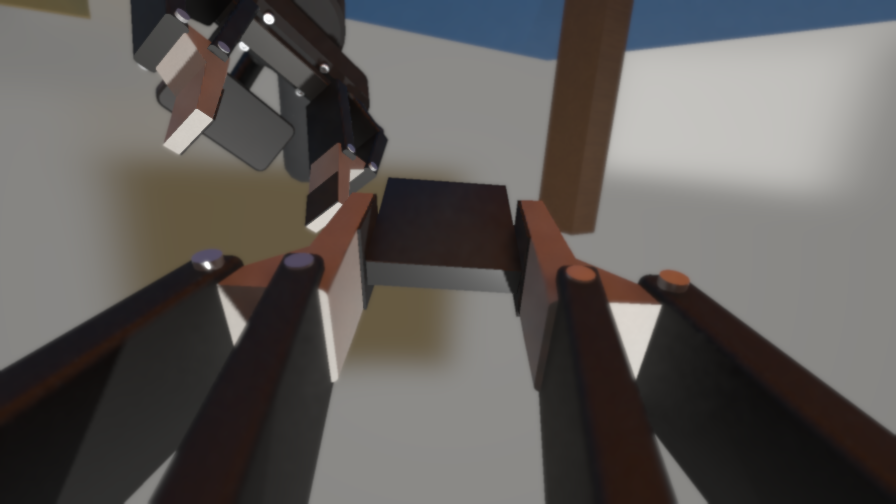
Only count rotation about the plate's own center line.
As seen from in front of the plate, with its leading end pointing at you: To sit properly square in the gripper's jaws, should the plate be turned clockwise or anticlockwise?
Clockwise

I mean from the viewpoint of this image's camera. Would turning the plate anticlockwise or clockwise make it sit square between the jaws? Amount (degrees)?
2° anticlockwise

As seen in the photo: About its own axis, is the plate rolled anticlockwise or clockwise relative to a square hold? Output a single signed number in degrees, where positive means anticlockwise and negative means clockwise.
-2
